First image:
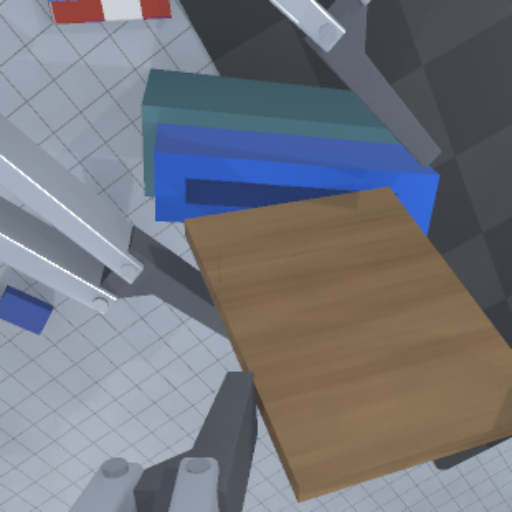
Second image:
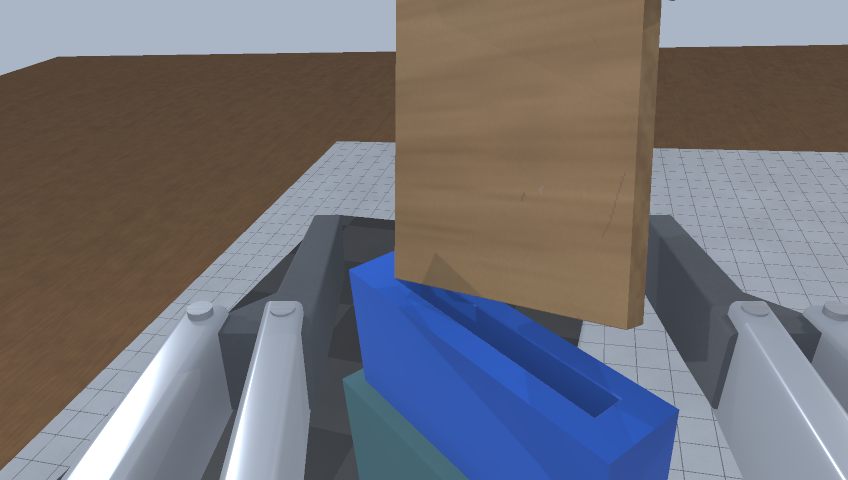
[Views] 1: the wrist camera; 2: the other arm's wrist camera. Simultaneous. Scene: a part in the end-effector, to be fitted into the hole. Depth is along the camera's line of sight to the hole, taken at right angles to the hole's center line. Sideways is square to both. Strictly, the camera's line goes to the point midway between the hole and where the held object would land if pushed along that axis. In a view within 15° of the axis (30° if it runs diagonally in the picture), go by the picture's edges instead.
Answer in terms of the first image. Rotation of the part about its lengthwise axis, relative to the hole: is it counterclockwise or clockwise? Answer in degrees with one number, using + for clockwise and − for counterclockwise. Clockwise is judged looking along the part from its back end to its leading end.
-7
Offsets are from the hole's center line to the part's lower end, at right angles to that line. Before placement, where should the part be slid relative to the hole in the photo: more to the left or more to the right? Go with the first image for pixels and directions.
It should be slid more to the right.
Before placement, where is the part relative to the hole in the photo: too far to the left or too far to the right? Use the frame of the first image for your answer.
It's too far to the left.
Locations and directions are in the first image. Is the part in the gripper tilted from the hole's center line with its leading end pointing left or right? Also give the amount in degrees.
left, 5°
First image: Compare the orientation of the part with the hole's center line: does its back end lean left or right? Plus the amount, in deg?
right, 5°
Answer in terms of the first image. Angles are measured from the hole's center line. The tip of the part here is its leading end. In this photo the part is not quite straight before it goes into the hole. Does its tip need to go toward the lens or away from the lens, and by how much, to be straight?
Away from the lens, 22°
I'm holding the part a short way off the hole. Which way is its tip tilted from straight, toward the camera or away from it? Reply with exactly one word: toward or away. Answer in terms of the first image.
toward
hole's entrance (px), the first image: (294, 198)
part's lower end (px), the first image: (291, 210)
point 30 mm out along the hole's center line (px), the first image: (309, 230)
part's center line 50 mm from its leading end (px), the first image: (354, 317)
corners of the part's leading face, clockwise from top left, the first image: (183, 219), (388, 186), (385, 202), (185, 236)
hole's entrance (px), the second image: (491, 329)
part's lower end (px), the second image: (499, 298)
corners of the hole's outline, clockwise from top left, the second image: (396, 279), (419, 269), (620, 398), (594, 416)
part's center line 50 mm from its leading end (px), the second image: (505, 80)
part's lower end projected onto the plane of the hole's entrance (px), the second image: (500, 333)
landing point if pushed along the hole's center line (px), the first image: (286, 199)
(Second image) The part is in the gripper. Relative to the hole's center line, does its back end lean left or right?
right
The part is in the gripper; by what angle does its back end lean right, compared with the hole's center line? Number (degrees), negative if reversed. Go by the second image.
2
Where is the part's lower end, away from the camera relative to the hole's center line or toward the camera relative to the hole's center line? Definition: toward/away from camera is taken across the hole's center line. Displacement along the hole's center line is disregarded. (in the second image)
toward
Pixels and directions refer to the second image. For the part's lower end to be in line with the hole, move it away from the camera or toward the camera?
away
